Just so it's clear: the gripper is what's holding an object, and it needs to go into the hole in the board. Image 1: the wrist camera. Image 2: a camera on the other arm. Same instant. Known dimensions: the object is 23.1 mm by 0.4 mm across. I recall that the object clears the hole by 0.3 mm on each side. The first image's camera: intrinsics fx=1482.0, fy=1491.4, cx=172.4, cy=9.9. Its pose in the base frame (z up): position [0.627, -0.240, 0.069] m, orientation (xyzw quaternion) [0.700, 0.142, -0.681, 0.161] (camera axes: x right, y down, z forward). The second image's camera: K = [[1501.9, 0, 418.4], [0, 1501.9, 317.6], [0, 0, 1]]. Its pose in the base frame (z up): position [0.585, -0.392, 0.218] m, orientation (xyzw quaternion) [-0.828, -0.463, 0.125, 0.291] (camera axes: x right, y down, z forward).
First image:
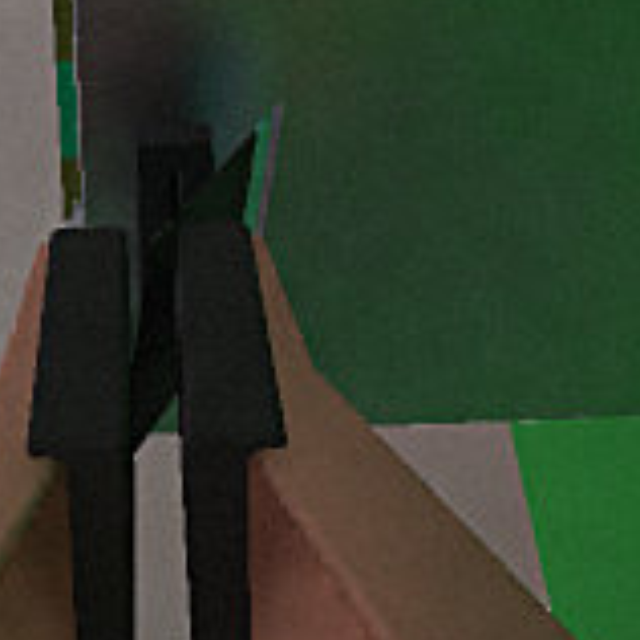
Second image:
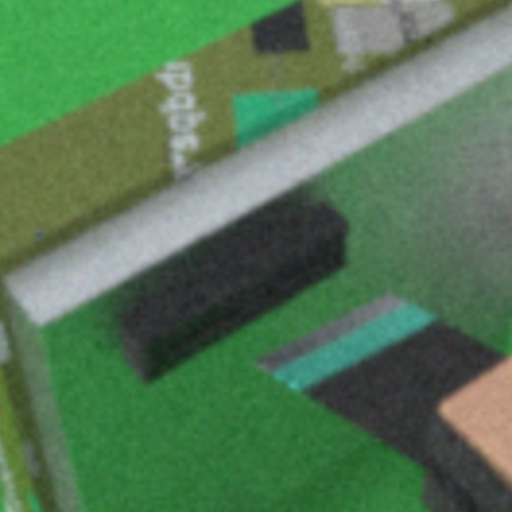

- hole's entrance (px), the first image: (177,268)
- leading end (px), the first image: (266,196)
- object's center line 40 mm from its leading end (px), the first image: (139,356)
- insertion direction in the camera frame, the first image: [-0.03, -0.30, 0.95]
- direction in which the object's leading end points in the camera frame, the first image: [0.34, -0.24, 0.91]
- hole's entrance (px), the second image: (250,304)
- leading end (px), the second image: (323,327)
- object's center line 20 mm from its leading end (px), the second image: (423,383)
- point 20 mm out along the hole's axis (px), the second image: (349,409)
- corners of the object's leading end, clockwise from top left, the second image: (257,358), (386,294), (386,297), (257,361)
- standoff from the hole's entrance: 2.4 mm
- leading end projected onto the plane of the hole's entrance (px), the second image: (312,315)
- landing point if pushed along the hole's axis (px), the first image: (265,187)
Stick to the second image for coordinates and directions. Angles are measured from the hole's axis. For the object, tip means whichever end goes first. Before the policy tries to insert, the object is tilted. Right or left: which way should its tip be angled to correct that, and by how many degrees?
Right, 12 degrees
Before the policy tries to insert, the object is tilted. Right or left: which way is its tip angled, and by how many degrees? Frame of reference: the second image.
Left, 12 degrees
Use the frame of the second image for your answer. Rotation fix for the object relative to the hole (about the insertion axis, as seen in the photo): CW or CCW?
CCW
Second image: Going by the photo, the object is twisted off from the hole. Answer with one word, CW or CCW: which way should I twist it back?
CCW
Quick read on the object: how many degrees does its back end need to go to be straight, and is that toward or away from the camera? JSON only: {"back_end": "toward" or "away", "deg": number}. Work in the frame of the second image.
{"back_end": "away", "deg": 19}
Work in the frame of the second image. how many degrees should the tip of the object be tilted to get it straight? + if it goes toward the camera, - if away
+19°
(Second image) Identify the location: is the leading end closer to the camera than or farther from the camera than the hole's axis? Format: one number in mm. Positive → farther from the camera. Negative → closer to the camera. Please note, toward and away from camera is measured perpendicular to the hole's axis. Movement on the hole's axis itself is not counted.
13.5
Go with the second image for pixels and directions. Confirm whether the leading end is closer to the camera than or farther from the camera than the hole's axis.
farther
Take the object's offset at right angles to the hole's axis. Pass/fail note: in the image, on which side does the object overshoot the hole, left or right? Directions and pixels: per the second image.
Right
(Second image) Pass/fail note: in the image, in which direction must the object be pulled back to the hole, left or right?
Left
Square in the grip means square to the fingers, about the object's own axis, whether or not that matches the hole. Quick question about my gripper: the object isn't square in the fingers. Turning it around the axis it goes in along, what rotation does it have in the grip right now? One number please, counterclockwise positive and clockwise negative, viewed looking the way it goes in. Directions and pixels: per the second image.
-10°
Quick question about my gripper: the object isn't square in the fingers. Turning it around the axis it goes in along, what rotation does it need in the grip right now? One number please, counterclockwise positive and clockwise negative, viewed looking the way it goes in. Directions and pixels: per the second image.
10°
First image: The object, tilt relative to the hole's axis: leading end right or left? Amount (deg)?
right, 21°
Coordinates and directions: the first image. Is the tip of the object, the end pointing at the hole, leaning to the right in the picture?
Yes
